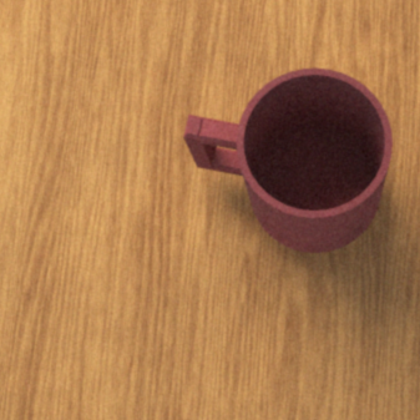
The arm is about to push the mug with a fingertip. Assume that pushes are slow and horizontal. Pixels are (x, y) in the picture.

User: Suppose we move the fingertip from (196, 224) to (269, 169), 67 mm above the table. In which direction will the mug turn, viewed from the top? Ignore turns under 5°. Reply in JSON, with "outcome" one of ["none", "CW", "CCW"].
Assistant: {"outcome": "none"}
